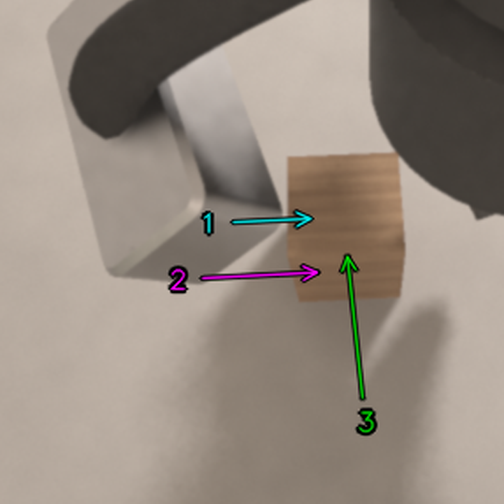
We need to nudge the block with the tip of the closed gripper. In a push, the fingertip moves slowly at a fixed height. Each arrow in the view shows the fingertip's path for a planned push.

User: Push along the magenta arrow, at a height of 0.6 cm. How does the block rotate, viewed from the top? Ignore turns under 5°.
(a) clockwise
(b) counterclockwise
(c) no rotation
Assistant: b
